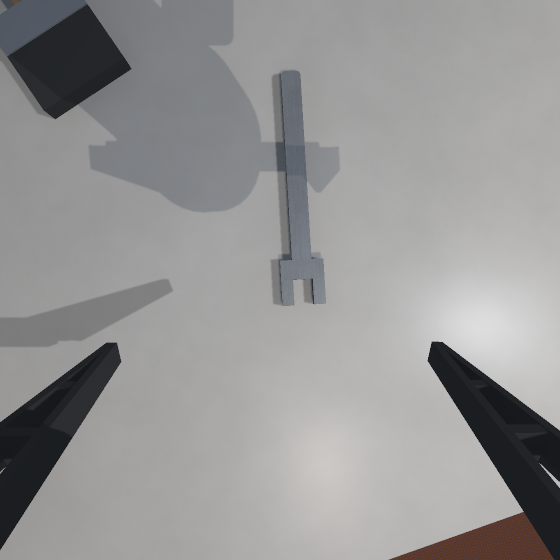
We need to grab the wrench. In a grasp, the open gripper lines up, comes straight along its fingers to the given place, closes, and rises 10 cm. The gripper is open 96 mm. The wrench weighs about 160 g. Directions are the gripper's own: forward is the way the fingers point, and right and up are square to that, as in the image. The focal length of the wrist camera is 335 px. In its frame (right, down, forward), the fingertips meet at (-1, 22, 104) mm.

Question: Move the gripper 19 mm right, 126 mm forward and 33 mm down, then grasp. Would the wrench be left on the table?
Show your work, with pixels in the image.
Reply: Open fingertips: (233, 283) and (372, 283)
Their height above the table: 7 mm
Way in: clear.
The fingers overlap it by 2 mm from their tips.
Width at the pads: 30 mm
Once gripped, the pads press on it about 5° from head-on.
Weight: about 160 g
Center of mass: (297, 199)
The pads can hold that.
Answer: No.
